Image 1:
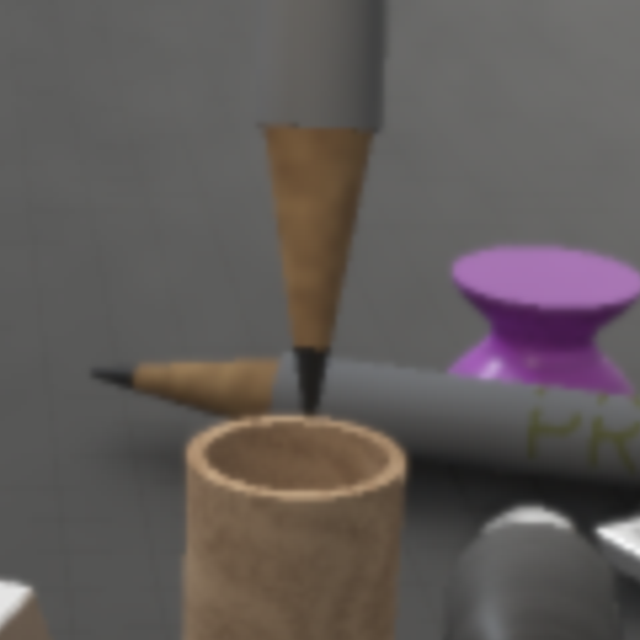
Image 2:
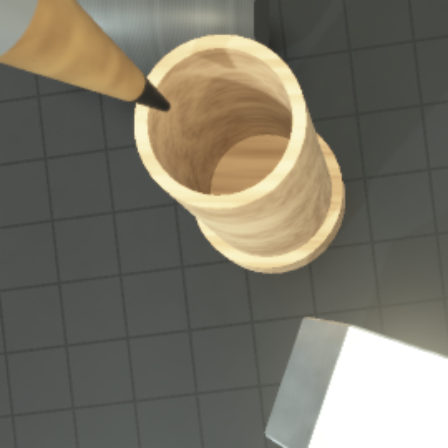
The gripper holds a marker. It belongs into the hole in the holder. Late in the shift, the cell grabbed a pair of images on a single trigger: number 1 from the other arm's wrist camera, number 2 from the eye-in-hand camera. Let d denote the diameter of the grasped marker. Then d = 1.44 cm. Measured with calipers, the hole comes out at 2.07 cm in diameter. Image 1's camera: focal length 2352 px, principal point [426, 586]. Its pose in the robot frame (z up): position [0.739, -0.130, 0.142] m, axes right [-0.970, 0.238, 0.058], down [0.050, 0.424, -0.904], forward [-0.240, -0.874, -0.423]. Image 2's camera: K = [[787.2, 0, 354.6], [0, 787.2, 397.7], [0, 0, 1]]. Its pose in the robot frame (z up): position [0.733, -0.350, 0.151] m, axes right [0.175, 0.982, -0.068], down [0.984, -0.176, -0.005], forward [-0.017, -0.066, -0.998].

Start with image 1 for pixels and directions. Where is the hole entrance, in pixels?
[296, 455]
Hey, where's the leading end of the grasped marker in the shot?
[309, 417]
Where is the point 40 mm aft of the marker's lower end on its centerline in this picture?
[321, 60]
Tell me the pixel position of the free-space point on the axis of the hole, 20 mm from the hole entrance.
[302, 284]
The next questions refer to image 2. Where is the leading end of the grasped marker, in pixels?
[166, 106]
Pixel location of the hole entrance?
[219, 121]
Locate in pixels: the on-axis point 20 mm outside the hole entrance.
[177, 59]
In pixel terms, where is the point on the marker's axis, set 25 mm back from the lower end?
[36, 24]
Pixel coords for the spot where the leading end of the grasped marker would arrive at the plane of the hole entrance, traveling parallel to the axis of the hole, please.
[170, 111]
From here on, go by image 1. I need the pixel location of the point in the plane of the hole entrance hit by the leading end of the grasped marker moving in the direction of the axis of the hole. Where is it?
[309, 433]
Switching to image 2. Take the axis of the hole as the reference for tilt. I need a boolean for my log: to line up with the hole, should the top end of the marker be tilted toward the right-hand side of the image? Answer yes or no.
yes
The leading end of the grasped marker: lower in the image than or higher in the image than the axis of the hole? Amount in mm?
higher, 1.6 mm
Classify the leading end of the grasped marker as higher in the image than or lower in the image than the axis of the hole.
higher
